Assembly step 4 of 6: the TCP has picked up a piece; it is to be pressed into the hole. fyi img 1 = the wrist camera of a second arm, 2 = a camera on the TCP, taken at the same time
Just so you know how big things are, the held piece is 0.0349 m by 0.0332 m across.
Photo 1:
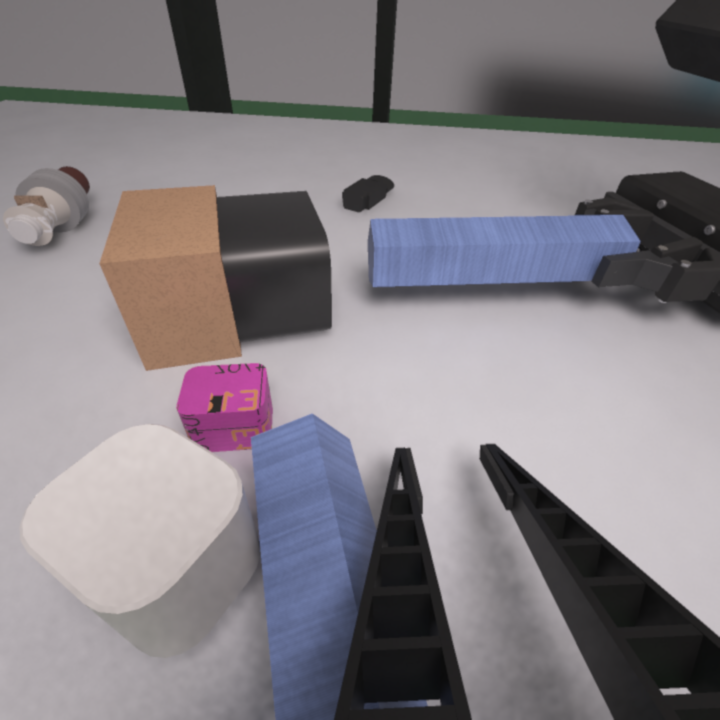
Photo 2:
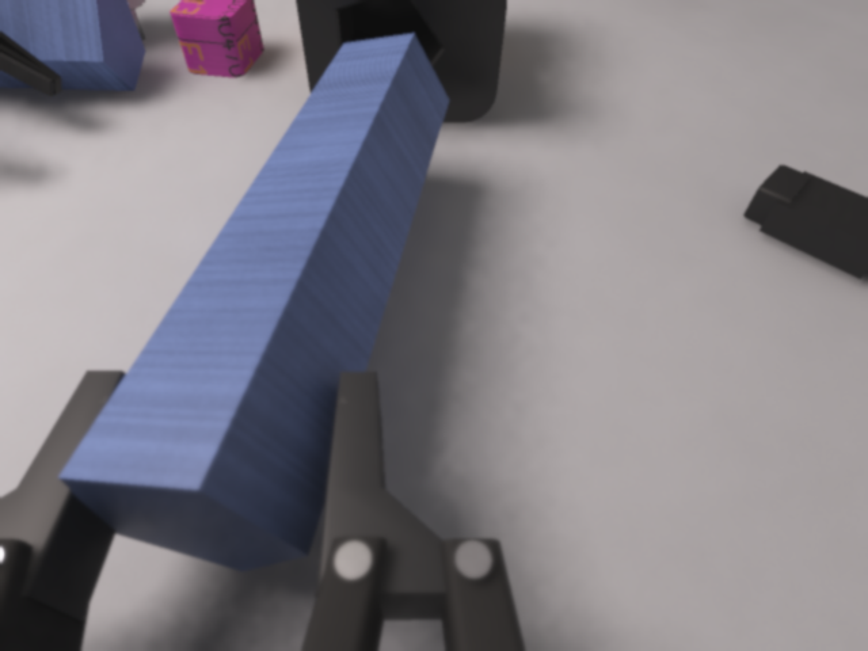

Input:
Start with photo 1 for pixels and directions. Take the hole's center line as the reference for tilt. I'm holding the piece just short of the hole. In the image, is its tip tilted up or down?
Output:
Up
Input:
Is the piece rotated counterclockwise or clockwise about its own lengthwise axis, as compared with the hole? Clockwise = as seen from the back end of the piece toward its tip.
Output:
clockwise
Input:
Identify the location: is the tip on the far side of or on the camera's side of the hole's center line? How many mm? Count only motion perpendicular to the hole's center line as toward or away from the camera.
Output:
far side, 2.4 mm
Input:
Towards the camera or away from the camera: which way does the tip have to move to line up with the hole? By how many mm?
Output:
towards, 2.4 mm
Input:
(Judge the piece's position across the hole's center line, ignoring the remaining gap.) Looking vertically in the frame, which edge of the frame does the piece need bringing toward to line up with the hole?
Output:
The bottom edge
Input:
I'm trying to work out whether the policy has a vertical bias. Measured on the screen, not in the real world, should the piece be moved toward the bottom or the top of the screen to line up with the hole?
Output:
Bottom
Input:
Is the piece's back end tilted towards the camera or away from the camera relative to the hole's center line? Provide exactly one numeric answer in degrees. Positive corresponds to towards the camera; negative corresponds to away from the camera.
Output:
+9
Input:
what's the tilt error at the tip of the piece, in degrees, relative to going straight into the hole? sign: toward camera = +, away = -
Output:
-9°
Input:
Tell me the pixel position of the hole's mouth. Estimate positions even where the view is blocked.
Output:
[319, 263]
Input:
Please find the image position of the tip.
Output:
[370, 255]
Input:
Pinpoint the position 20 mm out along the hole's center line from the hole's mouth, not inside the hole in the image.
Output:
[357, 259]
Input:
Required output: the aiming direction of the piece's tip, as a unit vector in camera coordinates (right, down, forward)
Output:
[-1.00, 0.04, -0.08]
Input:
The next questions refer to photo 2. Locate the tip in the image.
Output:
[391, 88]
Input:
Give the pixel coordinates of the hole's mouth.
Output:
[386, 47]
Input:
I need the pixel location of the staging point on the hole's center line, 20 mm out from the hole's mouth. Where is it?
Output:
[383, 75]
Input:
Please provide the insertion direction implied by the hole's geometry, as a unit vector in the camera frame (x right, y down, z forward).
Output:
[-0.01, -0.77, 0.64]
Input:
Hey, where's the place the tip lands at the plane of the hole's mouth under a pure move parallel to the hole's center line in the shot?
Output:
[394, 48]
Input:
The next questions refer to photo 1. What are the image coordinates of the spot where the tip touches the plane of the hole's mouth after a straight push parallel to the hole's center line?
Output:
[318, 260]
